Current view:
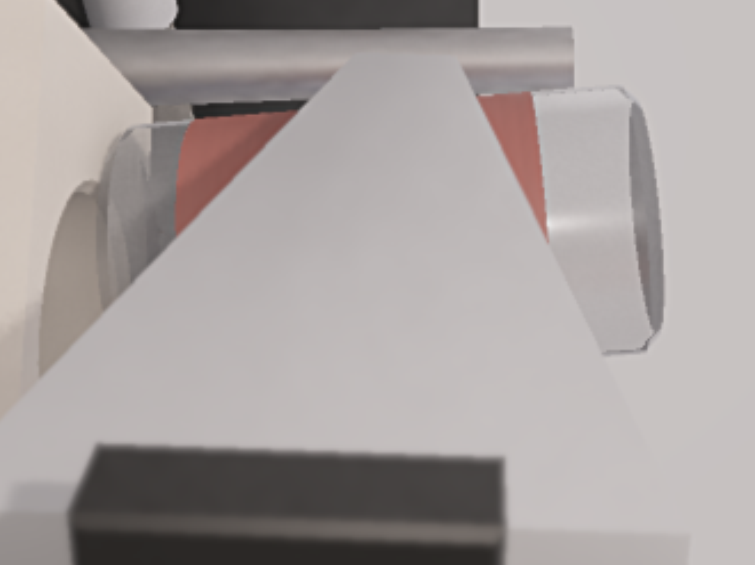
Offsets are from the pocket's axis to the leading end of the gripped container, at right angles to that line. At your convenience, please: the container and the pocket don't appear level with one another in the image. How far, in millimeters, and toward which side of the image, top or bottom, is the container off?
Toward the top, 11.1 mm
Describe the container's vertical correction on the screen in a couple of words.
Move it down
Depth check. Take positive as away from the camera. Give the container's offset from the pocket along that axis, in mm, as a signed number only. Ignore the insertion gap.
+14.3
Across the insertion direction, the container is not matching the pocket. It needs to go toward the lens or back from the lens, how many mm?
Toward the lens, 14.3 mm.
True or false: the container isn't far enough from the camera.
False
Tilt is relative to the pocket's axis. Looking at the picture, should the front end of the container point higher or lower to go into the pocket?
higher
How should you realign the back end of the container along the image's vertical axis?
Tilt it down
